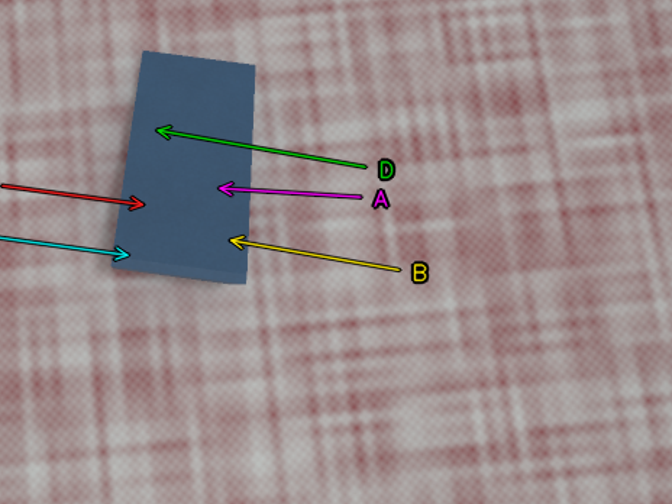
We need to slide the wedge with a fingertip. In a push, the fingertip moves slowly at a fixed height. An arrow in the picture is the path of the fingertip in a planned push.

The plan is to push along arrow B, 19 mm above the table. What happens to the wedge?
It slides, and turns clockwise by about 25° (seen from above).

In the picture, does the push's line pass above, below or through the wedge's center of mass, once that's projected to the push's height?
Below it

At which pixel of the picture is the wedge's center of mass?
(183, 190)

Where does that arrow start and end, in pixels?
From (399, 270) to (231, 240)
